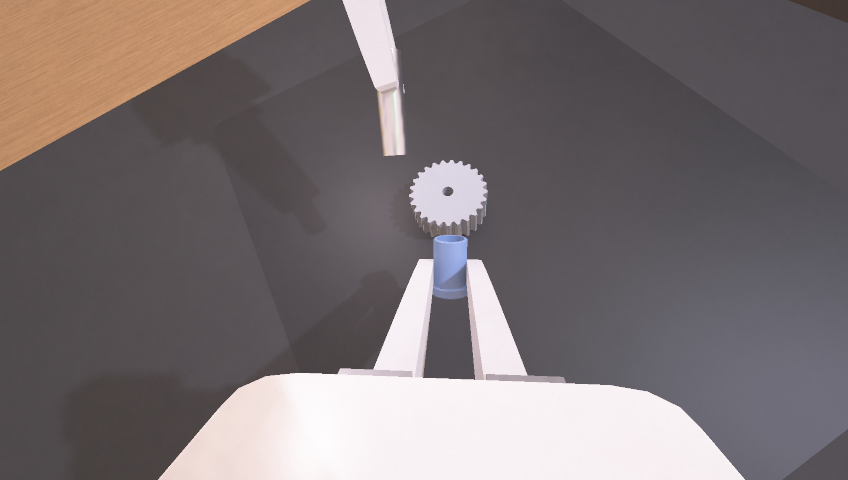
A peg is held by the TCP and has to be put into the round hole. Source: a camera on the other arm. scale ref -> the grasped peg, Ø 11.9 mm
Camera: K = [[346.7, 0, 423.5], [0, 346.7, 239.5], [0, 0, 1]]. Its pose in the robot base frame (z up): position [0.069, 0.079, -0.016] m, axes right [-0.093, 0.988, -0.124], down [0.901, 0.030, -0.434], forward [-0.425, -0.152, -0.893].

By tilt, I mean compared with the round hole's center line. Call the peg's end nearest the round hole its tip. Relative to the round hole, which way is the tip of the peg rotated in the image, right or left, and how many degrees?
Right, 3 degrees
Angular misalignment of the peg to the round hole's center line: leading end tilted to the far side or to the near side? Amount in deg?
0°
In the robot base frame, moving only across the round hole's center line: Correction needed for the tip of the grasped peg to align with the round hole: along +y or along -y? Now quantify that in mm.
26 mm +y
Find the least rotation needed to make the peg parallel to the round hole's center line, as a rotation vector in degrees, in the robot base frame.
[-2, 0, -3]
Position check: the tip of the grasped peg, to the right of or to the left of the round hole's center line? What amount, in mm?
26 mm left
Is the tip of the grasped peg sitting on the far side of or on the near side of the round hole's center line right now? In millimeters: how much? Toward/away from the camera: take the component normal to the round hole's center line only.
7 mm to the far side
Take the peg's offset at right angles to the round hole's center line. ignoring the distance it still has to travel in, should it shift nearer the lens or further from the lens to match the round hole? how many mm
nearer the lens, 7 mm
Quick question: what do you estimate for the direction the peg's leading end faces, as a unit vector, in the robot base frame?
[0.77, 0.06, -0.63]
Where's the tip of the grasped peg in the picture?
(395, 155)
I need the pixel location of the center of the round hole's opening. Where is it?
(450, 238)
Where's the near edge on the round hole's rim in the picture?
(451, 241)
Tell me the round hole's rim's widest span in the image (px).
28
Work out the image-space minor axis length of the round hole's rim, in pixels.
6
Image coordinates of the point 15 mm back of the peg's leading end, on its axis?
(392, 121)
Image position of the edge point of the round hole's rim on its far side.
(449, 235)
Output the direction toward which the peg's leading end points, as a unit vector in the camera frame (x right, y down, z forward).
[0.06, 0.97, 0.23]
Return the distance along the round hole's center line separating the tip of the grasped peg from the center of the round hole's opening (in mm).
38
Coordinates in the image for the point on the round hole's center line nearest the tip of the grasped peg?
(451, 155)
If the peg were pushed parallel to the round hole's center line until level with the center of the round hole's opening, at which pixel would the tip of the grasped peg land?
(397, 235)
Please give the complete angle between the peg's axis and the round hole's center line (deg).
3
